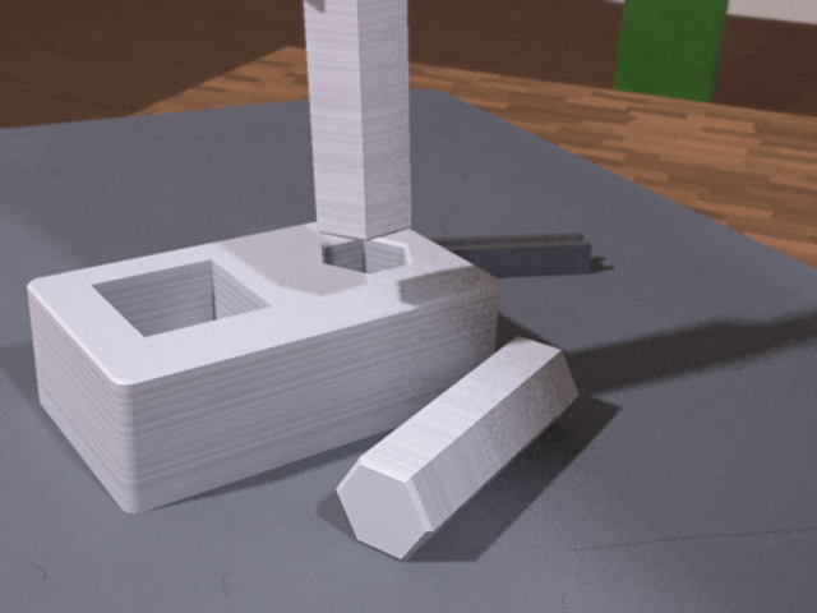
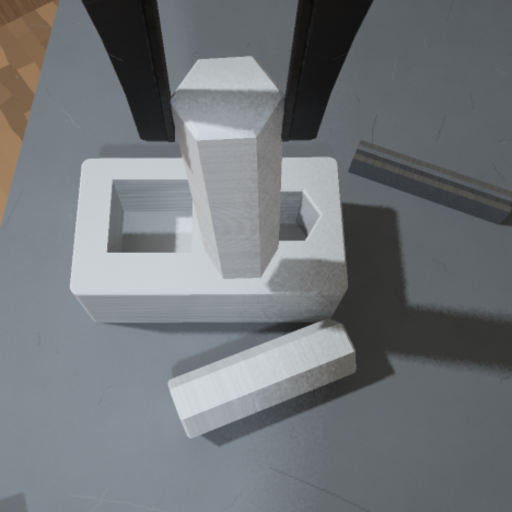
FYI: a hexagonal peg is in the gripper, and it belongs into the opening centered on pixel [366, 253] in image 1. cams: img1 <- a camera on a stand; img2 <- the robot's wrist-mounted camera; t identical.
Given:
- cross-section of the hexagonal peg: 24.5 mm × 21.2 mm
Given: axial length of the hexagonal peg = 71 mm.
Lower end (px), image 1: (363, 222)
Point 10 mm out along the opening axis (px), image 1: (367, 218)
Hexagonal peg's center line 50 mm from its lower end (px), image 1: (354, 3)
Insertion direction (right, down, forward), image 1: [-0.05, 0.90, 0.43]
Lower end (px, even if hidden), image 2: (241, 250)
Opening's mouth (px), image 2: (288, 214)
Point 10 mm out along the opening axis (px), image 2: (291, 200)
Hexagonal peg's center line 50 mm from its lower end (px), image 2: (232, 156)
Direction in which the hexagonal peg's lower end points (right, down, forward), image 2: [0.08, 0.32, 0.94]
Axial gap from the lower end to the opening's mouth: 21.3 mm
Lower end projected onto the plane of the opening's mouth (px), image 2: (240, 276)
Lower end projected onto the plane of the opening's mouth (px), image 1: (360, 305)

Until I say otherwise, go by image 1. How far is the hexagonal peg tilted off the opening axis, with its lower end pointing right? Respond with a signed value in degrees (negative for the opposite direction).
4

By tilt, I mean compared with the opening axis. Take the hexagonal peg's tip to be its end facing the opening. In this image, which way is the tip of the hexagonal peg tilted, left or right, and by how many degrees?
Right, 4 degrees

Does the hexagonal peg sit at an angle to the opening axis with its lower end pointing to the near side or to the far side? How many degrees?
Far side, 1°

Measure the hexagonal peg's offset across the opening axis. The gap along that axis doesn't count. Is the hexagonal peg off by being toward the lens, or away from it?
Toward the lens, 32.1 mm.
